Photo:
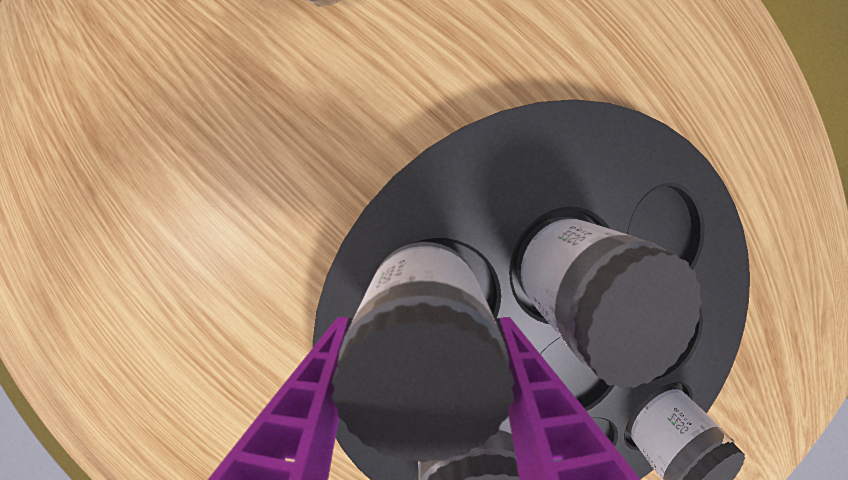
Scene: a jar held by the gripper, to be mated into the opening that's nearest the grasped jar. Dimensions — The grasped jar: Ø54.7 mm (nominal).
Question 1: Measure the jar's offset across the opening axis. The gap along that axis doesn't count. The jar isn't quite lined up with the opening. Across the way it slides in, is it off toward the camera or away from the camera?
toward

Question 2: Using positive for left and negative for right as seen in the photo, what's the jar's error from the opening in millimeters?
+6.8 mm

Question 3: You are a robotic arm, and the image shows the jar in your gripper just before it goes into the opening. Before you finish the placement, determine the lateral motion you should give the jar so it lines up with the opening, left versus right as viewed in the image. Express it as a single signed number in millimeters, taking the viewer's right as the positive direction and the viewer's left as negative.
+6.8 mm
